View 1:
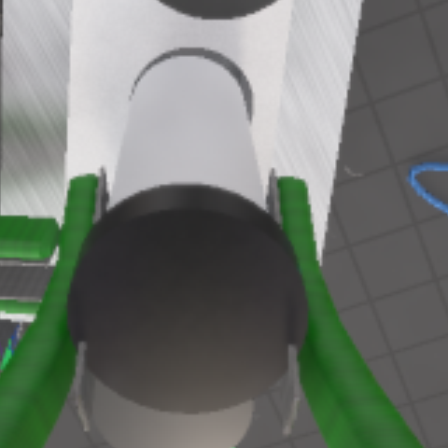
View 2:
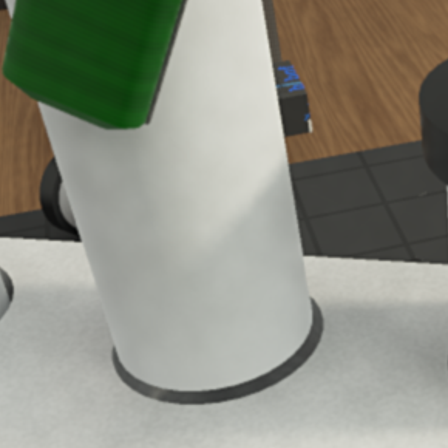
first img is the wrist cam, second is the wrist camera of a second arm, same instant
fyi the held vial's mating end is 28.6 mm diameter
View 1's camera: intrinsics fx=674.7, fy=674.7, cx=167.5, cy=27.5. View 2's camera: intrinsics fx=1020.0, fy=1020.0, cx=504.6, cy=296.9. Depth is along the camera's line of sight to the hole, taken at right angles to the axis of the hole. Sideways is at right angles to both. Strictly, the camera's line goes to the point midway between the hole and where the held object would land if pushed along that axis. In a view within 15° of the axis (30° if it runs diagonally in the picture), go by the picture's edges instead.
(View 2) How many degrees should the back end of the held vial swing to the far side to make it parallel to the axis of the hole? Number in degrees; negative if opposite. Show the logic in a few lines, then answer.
If it were straight, the held vial would be seen about 53° from end-on
It's seen about 53° from end-on
Its back end leans 53 - 53 = 0°
Answer: 0

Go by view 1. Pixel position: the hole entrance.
(191, 106)

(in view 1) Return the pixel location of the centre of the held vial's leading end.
(187, 108)

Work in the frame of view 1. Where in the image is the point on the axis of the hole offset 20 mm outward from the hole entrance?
(192, 140)

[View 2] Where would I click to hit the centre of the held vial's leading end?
(217, 332)

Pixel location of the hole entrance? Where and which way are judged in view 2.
(219, 334)

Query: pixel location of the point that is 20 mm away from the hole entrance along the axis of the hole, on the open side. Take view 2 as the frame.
(193, 223)

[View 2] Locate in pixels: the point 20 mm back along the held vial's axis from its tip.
(190, 219)

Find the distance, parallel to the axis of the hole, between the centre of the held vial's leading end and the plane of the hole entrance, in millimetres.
1.3 mm

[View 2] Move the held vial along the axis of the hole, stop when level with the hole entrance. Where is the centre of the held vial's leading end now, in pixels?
(218, 338)

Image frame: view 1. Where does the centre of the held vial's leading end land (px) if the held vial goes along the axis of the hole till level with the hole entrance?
(187, 106)
